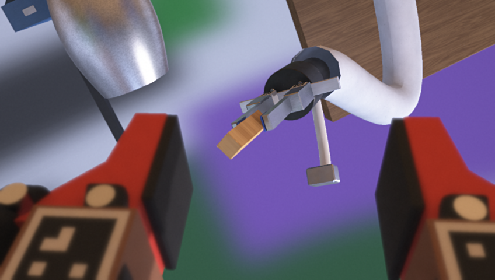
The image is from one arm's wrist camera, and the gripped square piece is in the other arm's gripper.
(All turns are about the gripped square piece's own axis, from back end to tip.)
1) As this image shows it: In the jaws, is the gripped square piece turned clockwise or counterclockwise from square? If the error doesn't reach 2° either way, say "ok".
counterclockwise
